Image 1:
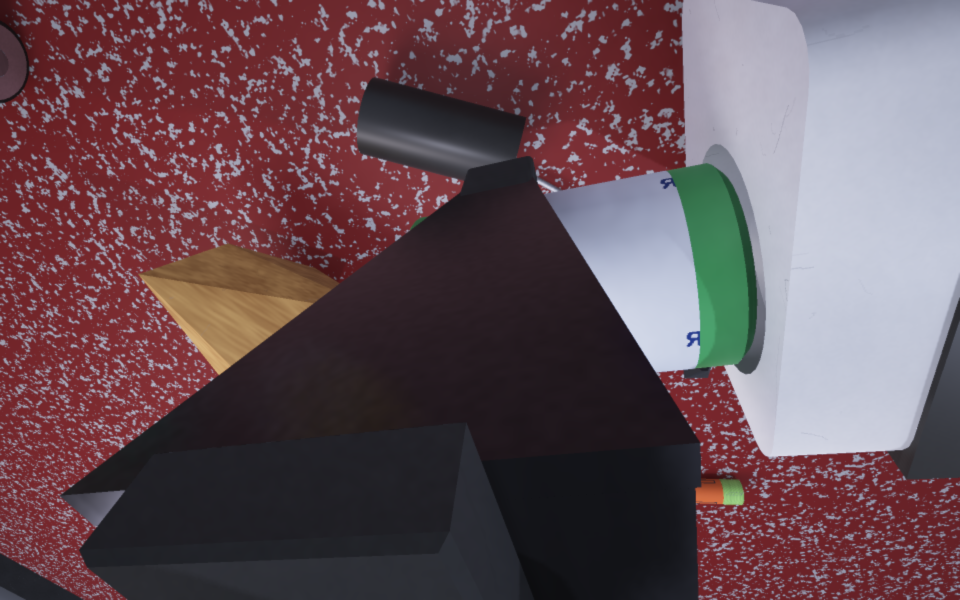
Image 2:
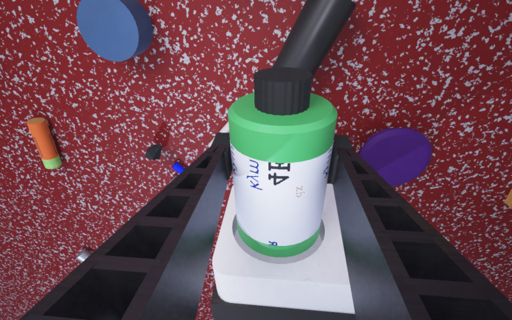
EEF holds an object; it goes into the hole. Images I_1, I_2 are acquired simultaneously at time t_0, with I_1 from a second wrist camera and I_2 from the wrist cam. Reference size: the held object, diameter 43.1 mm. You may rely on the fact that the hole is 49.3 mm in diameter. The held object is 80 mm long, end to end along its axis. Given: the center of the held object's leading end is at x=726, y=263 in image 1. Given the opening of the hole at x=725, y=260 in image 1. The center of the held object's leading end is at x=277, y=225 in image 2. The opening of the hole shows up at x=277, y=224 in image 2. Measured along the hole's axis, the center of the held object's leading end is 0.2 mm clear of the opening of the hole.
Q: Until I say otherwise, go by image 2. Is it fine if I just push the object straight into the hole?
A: Yes. It's lined up and straight, so push it straight in.

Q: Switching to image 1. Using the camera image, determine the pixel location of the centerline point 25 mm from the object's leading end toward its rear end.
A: x=606, y=280

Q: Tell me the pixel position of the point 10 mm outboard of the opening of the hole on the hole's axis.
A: x=676, y=267

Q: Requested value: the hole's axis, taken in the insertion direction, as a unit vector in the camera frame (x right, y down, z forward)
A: [0.96, -0.14, -0.25]

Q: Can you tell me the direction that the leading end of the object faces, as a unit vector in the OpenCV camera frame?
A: [0.96, -0.14, -0.25]

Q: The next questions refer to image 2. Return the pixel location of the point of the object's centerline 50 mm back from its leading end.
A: x=280, y=143

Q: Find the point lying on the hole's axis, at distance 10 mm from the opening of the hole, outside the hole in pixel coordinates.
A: x=278, y=210

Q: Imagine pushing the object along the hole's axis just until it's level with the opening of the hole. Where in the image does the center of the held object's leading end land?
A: x=277, y=225

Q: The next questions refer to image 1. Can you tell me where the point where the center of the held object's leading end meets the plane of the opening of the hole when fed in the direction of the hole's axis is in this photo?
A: x=726, y=262
